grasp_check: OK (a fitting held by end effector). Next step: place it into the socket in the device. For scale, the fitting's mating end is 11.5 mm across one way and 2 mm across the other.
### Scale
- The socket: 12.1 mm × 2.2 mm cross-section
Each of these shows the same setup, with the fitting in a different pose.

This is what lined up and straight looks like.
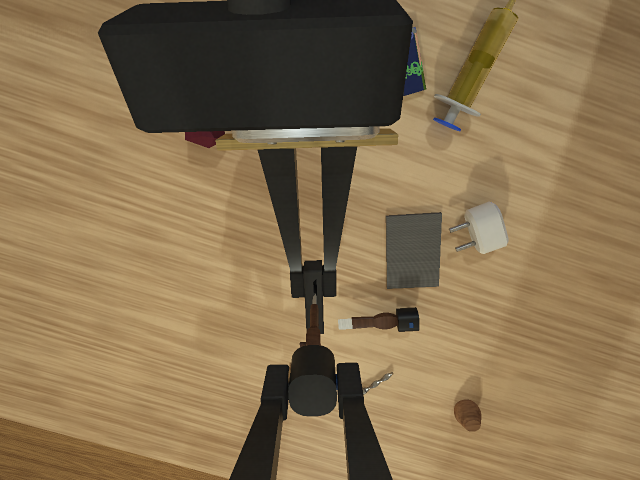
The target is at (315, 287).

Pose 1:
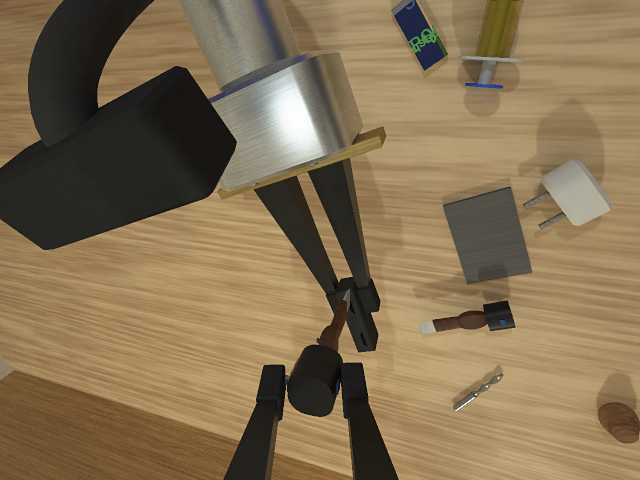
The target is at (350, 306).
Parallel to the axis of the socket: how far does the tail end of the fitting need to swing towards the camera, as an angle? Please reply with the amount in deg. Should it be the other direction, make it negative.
0
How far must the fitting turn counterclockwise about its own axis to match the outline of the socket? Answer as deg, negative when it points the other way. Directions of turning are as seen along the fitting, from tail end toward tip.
+18
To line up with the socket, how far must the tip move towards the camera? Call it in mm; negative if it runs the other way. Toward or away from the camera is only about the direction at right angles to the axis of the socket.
-13
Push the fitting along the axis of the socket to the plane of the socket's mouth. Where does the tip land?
(351, 287)
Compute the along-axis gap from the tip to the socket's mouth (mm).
10

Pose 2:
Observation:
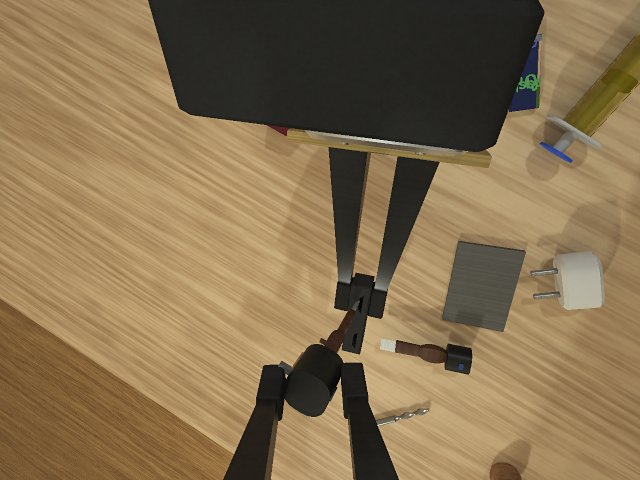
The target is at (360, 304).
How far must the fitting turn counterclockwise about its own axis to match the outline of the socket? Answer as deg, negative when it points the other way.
+14
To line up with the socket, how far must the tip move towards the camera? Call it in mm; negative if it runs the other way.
+1
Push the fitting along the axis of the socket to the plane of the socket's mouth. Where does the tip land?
(356, 304)
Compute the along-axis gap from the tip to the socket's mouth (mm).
3

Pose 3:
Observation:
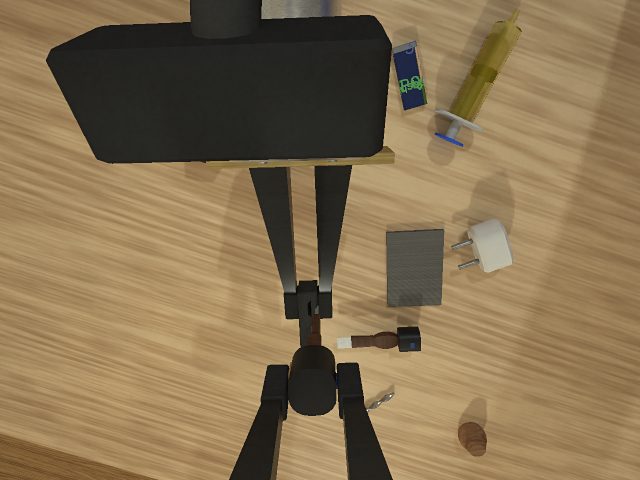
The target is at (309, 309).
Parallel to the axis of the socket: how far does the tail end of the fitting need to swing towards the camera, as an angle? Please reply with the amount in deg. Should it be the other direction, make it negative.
-6
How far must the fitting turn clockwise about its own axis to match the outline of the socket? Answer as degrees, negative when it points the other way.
0
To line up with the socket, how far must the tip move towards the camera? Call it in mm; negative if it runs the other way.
-1
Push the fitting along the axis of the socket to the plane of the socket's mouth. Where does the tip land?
(317, 308)
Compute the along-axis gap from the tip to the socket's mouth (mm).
6

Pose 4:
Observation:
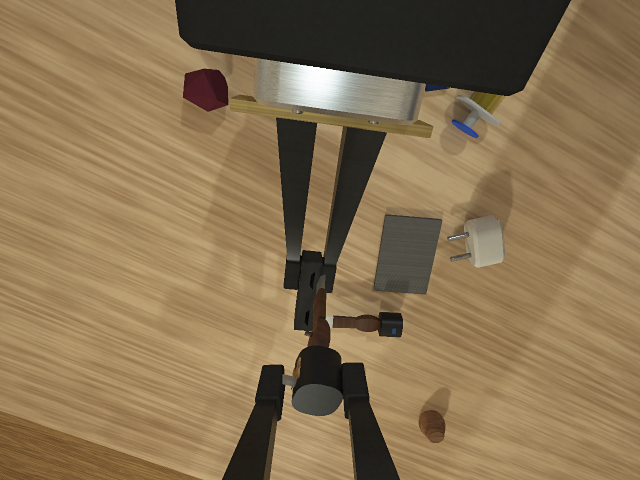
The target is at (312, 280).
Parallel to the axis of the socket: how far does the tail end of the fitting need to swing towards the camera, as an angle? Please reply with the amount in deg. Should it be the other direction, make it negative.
+12
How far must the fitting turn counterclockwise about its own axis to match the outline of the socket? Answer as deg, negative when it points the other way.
+12
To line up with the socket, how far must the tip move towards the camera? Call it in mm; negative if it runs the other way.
-1
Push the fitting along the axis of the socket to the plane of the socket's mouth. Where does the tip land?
(319, 278)
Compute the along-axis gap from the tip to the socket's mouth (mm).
4

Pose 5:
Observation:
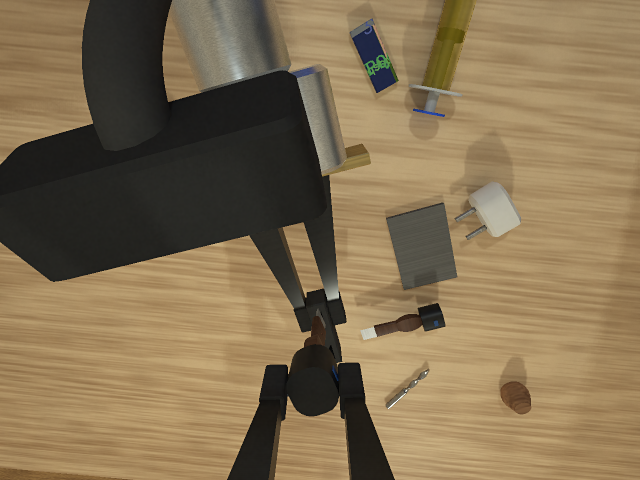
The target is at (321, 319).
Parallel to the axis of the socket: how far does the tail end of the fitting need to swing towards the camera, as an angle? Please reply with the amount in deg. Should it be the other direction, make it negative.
-11
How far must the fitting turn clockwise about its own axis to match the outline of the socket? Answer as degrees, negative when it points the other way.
+9
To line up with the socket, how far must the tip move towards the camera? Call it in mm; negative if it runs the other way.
-6
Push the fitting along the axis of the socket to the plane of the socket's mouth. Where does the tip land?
(320, 312)
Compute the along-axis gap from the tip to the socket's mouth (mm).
5

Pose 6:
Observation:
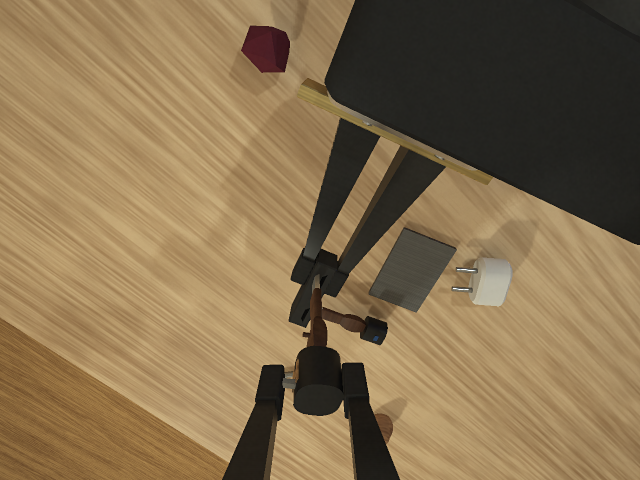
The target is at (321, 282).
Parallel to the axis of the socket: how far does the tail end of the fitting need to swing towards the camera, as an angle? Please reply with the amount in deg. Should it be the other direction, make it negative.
+6
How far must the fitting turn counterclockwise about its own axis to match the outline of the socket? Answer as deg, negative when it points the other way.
-10
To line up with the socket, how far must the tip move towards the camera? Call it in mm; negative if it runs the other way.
-1
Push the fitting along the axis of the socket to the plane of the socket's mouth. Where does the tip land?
(315, 280)
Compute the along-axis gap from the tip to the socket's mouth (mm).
1

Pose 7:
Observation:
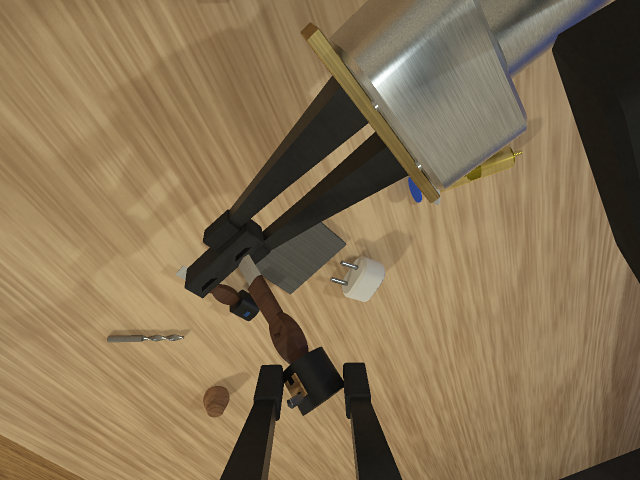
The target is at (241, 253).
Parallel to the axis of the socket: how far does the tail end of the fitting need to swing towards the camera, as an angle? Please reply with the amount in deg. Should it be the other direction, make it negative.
+25
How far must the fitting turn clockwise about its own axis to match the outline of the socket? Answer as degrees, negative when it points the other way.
+25
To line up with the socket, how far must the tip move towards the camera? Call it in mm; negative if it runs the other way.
0
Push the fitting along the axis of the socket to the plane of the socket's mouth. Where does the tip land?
(241, 253)
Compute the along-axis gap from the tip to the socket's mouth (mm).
7
